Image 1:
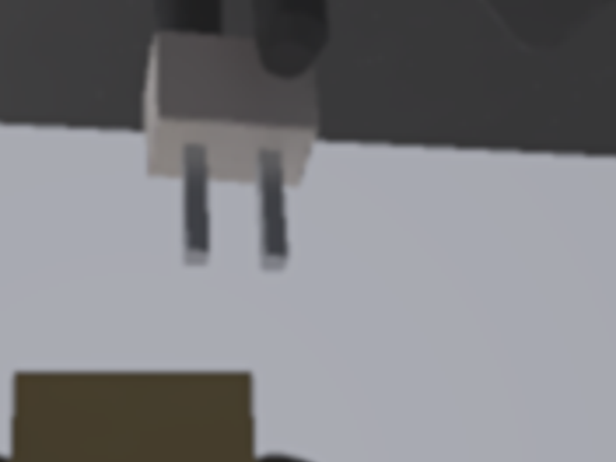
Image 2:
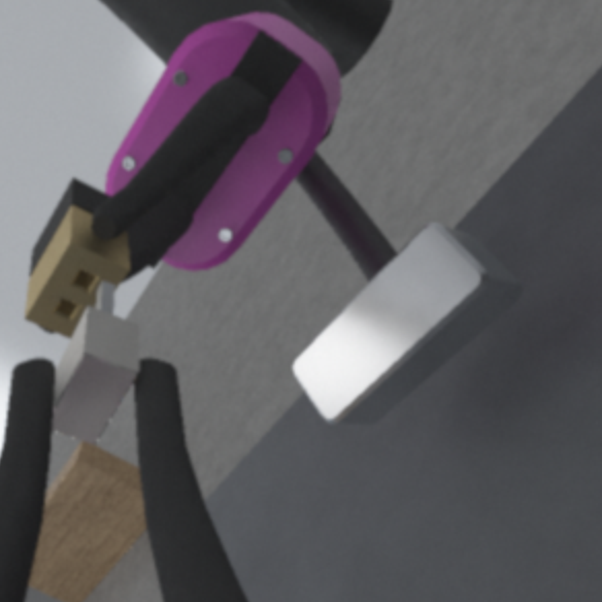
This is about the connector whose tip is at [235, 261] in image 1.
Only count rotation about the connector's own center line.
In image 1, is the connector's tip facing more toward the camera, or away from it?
Toward
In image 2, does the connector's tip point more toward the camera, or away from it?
Away
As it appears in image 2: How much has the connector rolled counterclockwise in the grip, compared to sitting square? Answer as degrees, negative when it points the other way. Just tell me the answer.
-23
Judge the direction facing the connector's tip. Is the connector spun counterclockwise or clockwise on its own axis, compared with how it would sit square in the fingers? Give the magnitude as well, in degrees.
Counterclockwise, 23 deg
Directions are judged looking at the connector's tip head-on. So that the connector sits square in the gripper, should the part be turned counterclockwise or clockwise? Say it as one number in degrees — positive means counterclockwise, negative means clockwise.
-23
